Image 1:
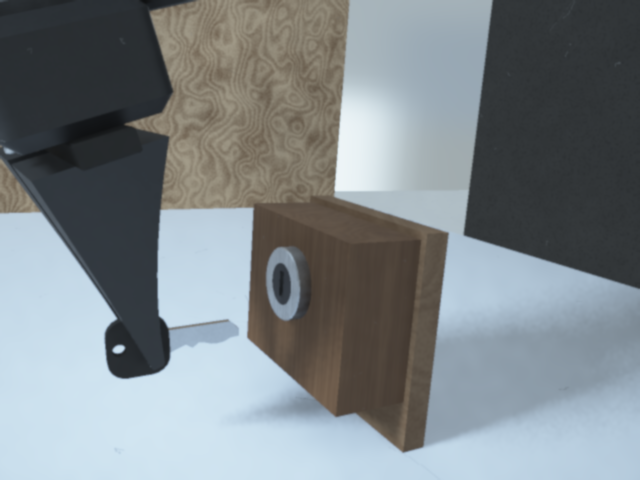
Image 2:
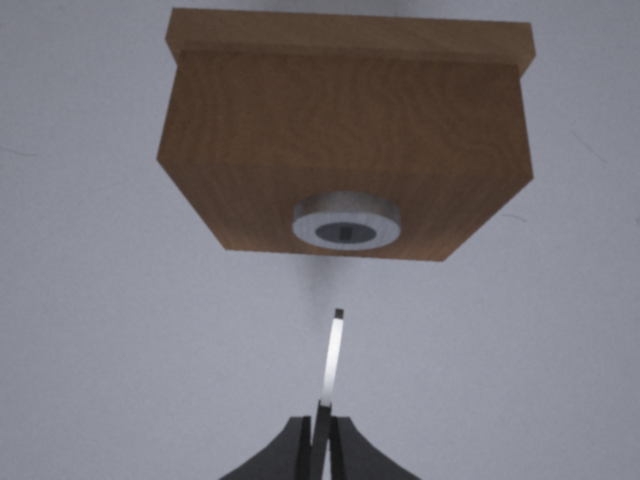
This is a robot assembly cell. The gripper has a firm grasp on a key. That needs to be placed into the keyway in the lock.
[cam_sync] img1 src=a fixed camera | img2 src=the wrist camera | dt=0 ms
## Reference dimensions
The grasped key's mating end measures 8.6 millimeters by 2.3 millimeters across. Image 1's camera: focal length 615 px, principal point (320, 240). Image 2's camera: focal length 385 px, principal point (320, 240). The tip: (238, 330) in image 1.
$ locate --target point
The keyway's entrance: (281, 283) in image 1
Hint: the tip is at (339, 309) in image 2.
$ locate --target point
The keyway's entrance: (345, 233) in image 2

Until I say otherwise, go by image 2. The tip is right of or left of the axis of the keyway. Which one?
Left

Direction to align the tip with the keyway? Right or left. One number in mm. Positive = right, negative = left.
0.8

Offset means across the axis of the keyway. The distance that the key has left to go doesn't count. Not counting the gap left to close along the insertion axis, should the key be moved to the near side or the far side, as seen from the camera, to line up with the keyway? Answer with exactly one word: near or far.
near

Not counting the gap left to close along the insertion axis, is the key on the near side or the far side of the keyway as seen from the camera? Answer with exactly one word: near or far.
far

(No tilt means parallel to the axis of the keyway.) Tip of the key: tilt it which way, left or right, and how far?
7° to the left

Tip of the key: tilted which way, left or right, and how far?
7° to the right

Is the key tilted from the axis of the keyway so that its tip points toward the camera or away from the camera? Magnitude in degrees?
Toward, 4°

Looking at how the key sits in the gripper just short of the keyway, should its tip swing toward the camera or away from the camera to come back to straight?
Its tip should swing 4° away from the camera.

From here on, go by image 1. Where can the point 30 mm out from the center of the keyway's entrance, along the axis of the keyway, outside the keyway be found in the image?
(197, 291)

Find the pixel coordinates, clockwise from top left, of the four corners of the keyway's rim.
(280, 269), (284, 272), (282, 297), (278, 295)

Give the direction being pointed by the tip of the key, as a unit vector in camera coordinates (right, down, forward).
[0.92, -0.09, 0.38]

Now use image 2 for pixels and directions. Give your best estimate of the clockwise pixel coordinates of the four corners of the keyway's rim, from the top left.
(340, 226), (353, 227), (350, 240), (338, 239)

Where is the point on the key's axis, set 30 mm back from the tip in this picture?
(320, 433)

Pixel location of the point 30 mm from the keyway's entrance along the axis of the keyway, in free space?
(340, 367)

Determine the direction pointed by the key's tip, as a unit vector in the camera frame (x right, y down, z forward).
[0.17, -0.95, 0.25]

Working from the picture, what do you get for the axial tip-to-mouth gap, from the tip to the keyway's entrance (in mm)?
15.3 mm

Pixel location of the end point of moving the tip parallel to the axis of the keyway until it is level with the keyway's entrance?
(341, 253)

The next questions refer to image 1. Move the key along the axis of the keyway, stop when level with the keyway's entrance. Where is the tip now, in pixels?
(278, 325)

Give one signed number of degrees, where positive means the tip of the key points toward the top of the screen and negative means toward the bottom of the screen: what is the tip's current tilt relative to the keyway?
2

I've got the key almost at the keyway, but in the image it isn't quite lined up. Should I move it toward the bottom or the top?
top

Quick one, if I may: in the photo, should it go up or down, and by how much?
Up, 14.3 mm
